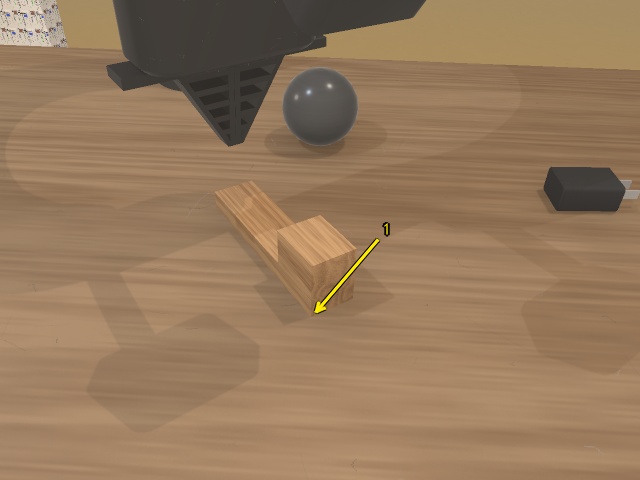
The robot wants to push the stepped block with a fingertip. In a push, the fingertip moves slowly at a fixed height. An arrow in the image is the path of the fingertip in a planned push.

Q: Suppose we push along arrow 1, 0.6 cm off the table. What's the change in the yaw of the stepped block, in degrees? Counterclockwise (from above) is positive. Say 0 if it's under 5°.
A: -35

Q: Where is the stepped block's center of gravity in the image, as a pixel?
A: (290, 245)
